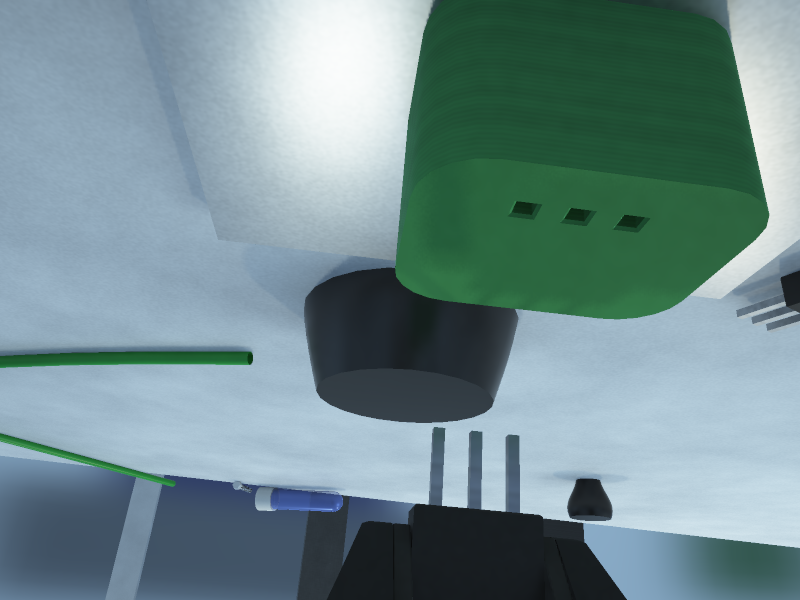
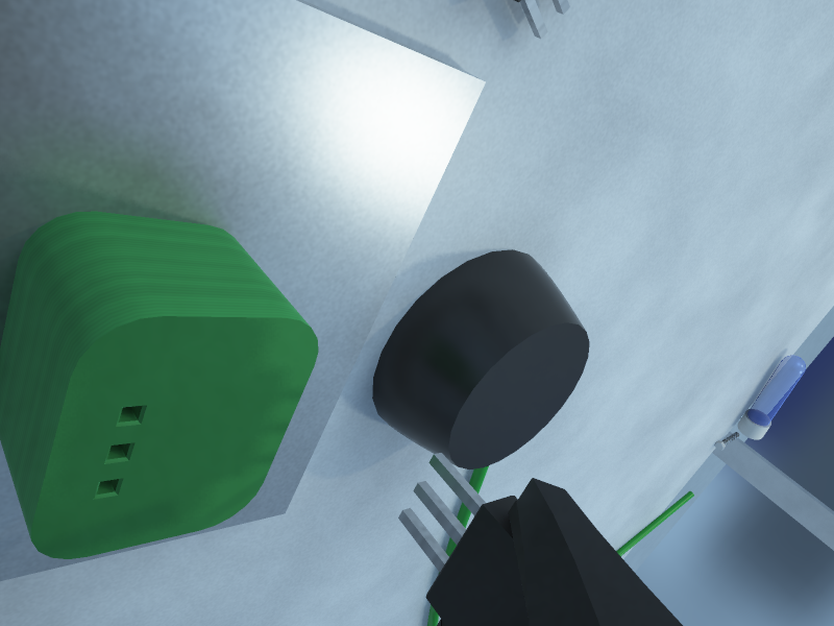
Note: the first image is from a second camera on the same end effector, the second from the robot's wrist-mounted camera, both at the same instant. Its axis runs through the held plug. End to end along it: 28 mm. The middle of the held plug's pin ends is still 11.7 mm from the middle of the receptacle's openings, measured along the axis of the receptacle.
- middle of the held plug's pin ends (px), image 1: [475, 432]
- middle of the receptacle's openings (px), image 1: [578, 217]
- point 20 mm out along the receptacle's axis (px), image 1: [590, 429]
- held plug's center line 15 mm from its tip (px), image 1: [473, 550]
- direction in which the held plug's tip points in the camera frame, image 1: [0.07, -0.90, 0.44]
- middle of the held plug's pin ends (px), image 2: [419, 485]
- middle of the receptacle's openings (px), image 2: [119, 453]
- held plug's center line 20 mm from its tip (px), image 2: [520, 609]
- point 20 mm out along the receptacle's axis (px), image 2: [192, 612]
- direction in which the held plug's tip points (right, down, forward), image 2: [-0.58, -0.56, 0.59]
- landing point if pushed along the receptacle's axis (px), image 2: [371, 427]
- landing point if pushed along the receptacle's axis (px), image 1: [477, 352]
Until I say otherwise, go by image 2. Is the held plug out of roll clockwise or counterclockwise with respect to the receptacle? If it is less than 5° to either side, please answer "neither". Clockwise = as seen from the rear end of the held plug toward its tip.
neither
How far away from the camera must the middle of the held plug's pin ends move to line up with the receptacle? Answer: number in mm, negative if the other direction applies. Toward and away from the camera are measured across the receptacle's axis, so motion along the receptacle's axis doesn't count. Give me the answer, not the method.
-25
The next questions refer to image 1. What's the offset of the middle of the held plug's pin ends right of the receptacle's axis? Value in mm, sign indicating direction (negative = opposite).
-11
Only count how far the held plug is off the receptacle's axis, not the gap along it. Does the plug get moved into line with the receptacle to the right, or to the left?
right
